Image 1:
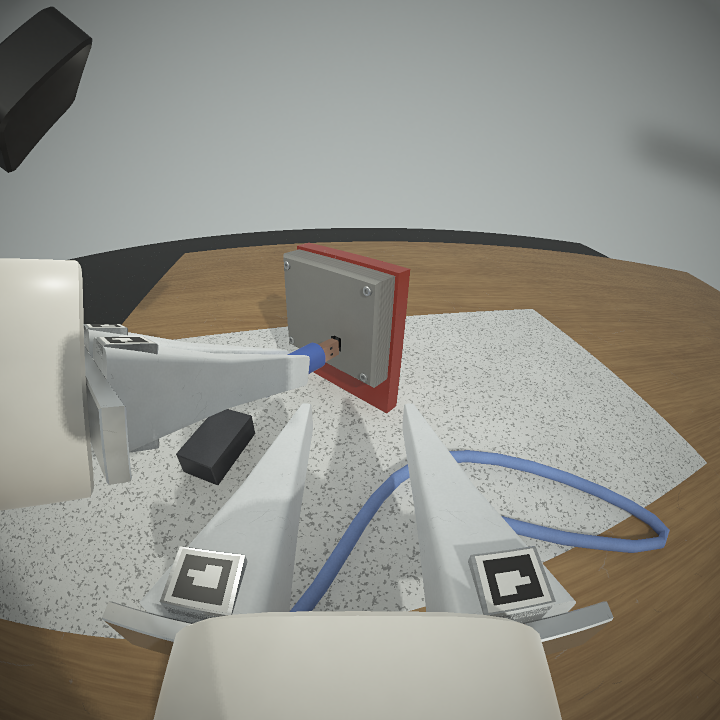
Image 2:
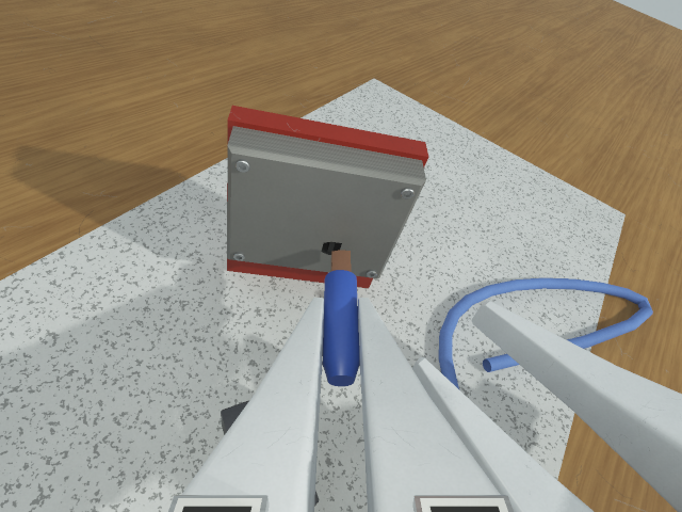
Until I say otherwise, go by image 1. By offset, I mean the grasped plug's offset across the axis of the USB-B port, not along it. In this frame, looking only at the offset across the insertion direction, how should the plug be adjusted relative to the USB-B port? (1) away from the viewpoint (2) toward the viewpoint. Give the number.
1

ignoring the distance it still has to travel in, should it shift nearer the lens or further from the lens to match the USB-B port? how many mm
further from the lens, 3.9 mm
